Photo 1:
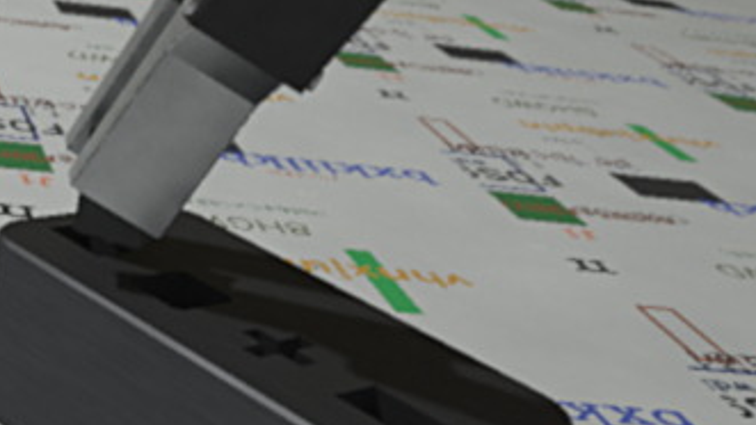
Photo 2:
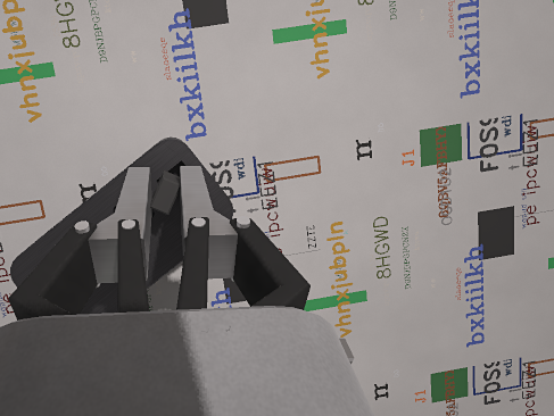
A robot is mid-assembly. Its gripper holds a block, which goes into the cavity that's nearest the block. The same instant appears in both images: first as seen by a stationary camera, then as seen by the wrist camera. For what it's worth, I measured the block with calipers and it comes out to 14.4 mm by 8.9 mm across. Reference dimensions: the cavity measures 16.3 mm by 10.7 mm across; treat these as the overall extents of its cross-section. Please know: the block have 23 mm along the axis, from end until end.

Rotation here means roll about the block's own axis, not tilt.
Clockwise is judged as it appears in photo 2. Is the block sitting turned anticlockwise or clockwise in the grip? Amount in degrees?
clockwise, 25°
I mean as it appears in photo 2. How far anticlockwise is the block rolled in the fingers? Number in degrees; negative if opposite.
-25
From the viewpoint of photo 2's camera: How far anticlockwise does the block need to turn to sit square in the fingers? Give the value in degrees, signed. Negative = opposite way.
25
